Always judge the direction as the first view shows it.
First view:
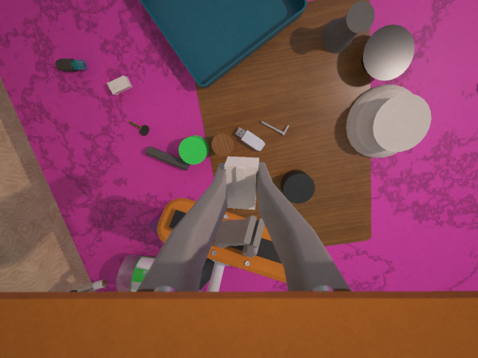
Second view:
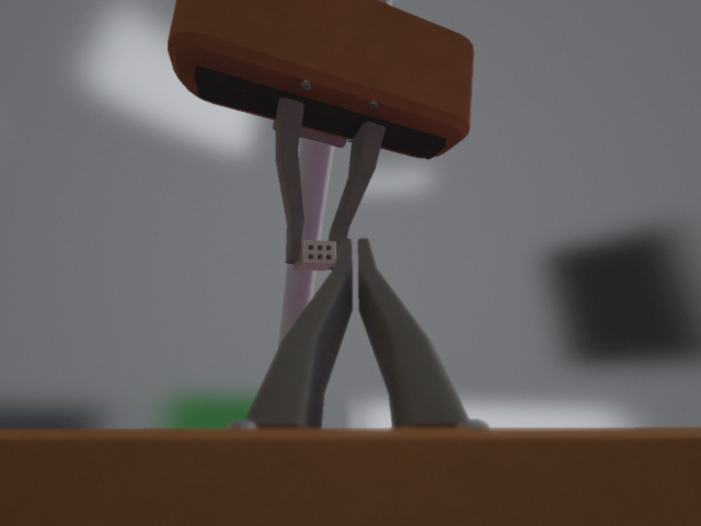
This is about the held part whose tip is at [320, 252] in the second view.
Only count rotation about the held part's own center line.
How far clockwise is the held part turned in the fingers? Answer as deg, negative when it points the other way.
6.6
